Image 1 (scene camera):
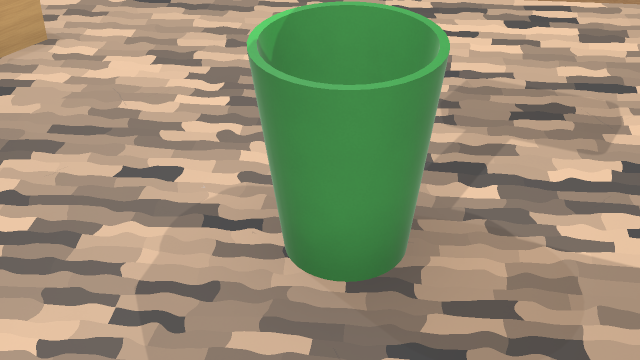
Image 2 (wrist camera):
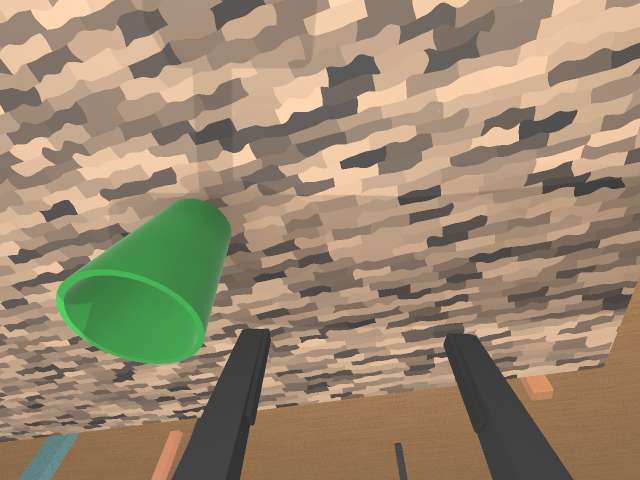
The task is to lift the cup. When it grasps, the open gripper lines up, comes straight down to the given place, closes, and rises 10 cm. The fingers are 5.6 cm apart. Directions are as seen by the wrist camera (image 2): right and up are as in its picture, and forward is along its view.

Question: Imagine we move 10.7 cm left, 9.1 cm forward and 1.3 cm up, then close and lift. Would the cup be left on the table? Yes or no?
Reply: Yes
